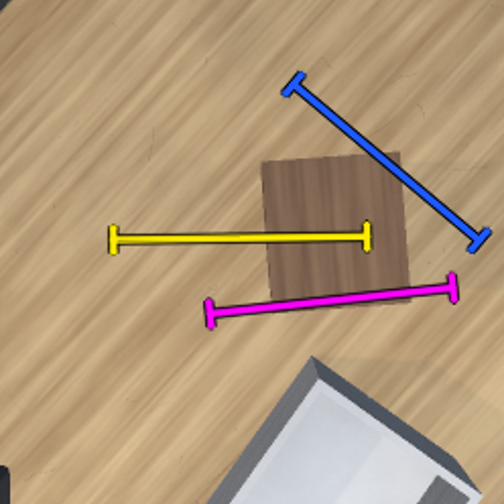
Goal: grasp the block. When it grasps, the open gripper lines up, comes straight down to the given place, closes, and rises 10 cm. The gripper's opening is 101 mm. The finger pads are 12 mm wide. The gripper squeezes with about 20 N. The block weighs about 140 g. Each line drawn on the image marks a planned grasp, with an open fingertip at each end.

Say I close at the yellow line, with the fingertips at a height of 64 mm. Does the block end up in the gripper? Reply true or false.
false
